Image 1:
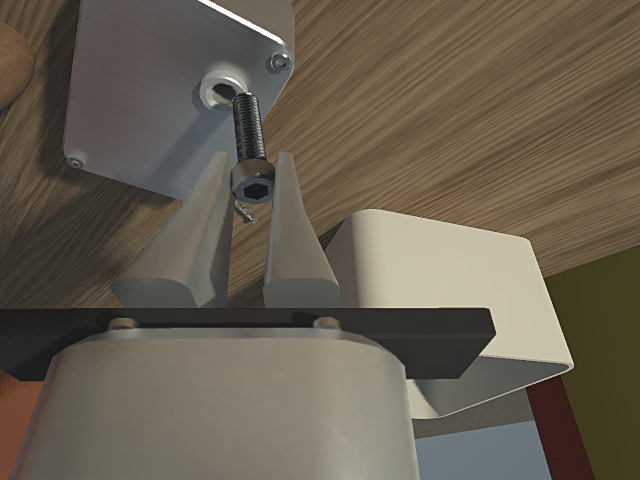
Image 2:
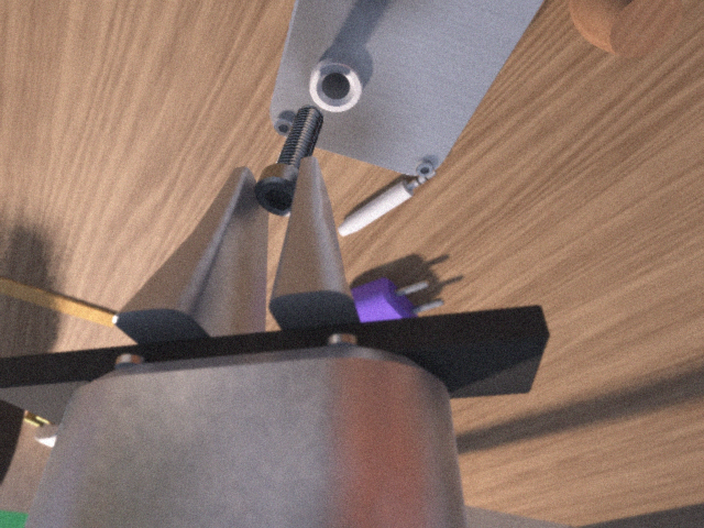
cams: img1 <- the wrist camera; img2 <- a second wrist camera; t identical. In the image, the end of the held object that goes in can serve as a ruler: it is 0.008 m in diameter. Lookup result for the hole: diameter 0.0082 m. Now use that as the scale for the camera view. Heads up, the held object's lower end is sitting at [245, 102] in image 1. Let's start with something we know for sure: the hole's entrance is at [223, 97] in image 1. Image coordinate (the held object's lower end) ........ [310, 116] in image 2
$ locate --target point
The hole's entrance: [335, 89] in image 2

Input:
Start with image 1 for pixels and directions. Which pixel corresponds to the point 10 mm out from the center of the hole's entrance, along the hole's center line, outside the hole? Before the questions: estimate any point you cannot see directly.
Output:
[220, 119]
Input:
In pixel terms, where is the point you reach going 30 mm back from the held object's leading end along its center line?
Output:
[254, 178]
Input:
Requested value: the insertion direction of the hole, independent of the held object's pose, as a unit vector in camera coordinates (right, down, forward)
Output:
[-0.03, -0.84, 0.54]
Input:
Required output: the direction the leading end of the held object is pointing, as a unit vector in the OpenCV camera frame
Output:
[-0.17, -0.84, 0.51]
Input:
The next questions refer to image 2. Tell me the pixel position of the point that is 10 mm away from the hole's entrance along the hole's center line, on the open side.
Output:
[334, 108]
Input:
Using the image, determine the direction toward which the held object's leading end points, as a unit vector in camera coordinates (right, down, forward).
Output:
[0.16, -0.76, 0.63]
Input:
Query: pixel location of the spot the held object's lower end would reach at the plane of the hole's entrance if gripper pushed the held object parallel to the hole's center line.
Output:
[312, 104]
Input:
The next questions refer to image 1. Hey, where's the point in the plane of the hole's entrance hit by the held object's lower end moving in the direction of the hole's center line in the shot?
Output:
[246, 88]
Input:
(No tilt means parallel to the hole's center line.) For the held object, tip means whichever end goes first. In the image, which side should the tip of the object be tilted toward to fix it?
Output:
Right
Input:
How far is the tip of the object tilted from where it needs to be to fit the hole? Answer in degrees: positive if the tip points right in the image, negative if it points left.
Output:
-8°
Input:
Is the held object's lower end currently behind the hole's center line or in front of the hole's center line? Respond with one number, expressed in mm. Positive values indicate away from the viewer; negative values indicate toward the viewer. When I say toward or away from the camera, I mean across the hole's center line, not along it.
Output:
-5.1
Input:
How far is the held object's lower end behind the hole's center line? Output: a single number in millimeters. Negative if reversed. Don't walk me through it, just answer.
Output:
-5.1
